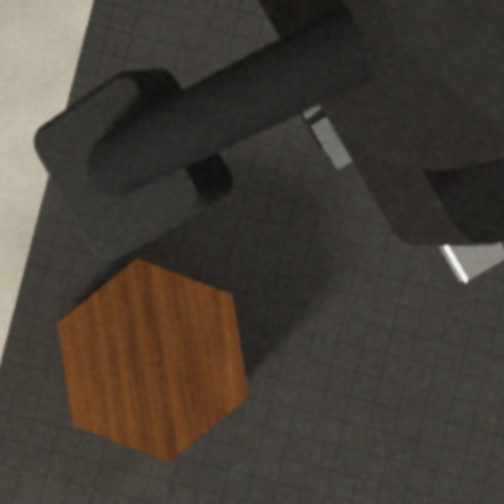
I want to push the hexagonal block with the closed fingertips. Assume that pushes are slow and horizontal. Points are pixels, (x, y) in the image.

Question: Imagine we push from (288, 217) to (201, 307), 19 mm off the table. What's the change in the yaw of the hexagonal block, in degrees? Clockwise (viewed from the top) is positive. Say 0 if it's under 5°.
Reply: 0
